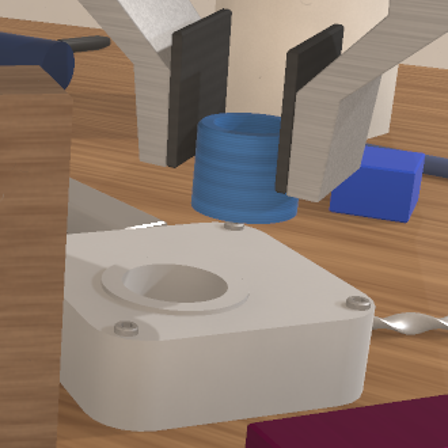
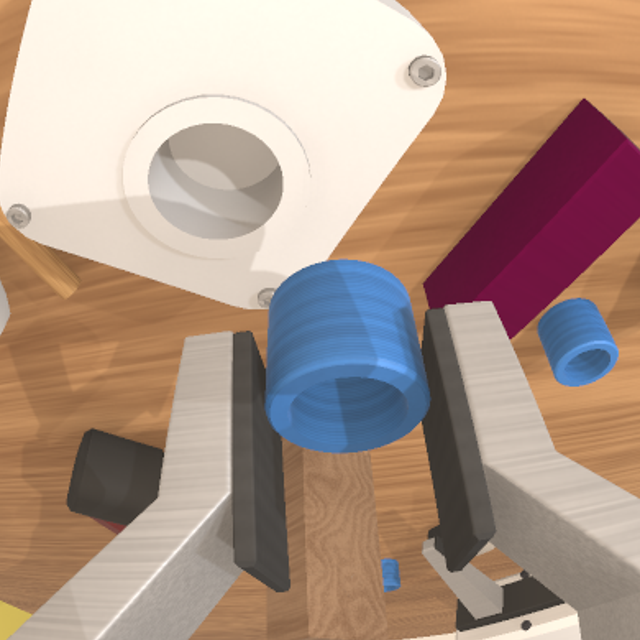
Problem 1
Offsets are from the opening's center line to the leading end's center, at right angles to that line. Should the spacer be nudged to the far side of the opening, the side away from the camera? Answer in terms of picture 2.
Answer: No
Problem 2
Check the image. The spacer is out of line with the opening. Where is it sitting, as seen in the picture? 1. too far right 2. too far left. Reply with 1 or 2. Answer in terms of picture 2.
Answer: 1
